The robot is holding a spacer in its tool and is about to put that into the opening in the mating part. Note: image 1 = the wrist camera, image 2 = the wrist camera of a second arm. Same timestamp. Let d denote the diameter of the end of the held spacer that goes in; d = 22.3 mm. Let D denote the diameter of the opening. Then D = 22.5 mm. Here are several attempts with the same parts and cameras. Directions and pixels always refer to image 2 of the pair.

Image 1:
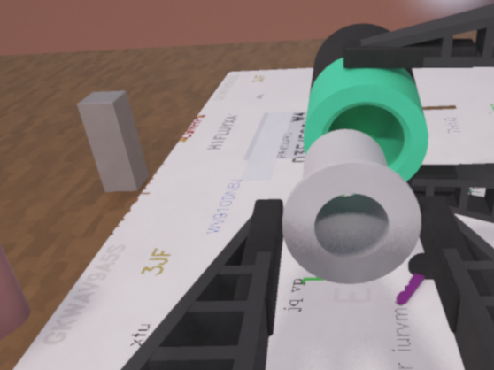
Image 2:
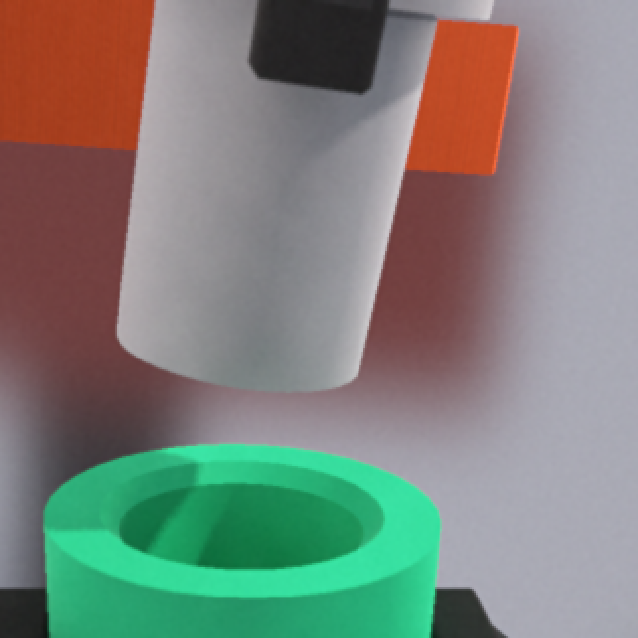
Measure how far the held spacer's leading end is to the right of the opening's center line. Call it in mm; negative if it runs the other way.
-0.7
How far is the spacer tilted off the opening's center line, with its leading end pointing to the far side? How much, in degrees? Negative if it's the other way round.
2
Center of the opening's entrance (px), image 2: x=241, y=509
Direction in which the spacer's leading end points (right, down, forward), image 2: [-0.14, 0.86, 0.48]

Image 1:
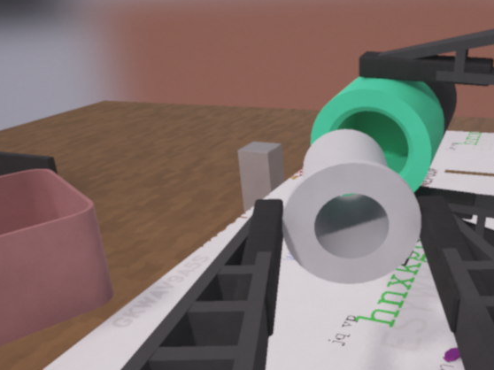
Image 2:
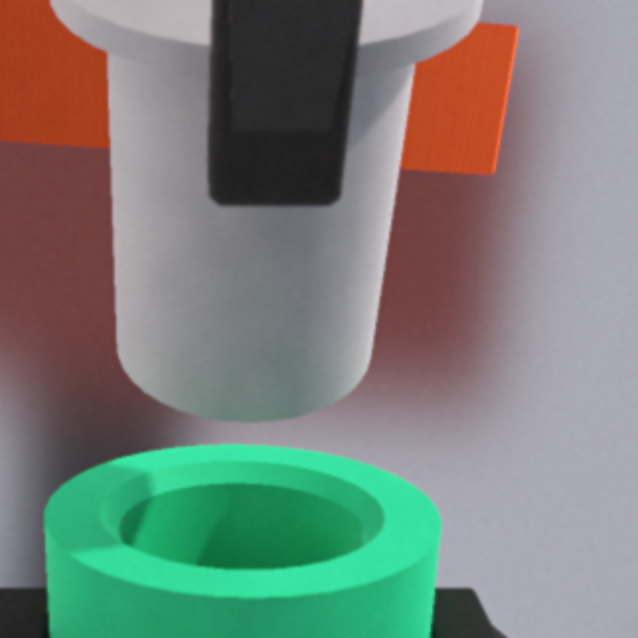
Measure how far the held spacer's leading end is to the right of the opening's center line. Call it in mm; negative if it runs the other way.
-0.2
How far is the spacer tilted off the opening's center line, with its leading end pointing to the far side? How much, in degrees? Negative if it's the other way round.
20
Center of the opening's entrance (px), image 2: x=241, y=509
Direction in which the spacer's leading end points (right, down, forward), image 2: [0.00, 0.69, 0.73]

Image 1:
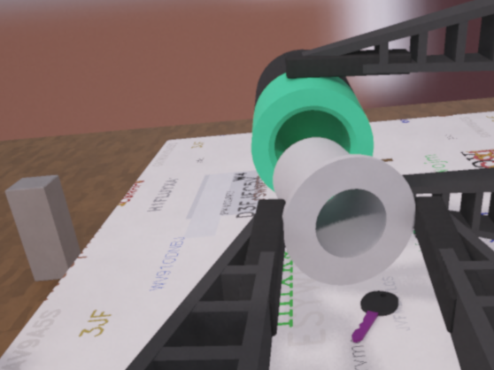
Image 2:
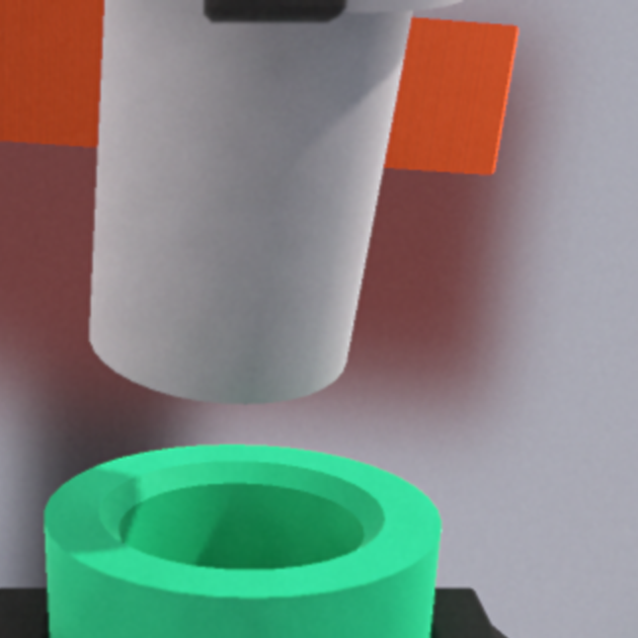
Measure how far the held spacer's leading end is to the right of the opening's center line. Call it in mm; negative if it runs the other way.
-2.4
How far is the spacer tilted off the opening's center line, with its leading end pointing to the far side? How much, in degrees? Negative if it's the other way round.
11
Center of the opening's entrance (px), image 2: x=241, y=509
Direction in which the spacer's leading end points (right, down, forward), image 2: [-0.08, 0.79, 0.60]

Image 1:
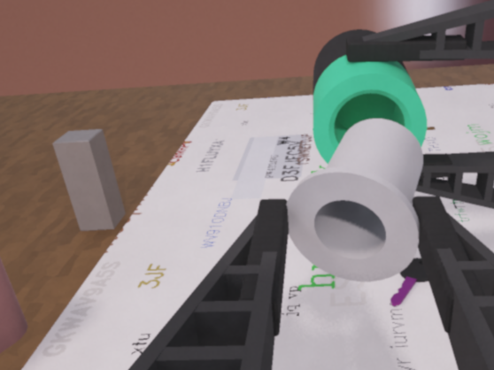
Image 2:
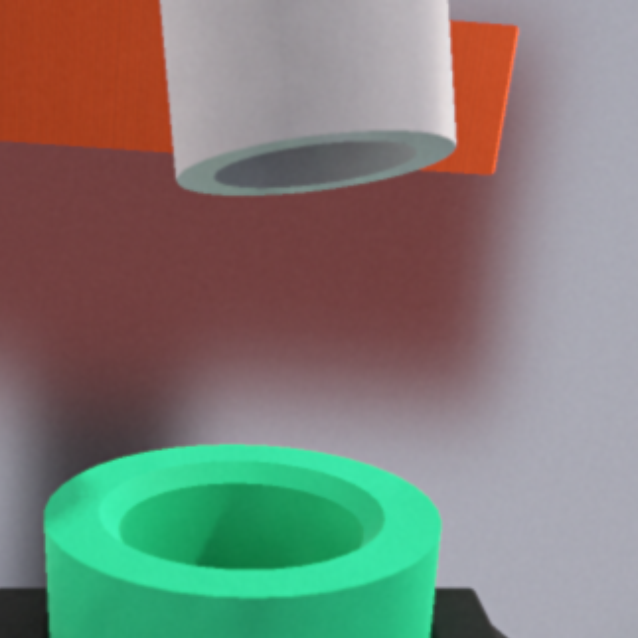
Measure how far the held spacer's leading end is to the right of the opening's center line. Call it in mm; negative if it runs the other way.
5.1
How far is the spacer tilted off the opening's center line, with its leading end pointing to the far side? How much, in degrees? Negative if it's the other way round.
-18
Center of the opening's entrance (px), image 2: x=241, y=509
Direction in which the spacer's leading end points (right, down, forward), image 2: [0.09, 0.99, 0.14]
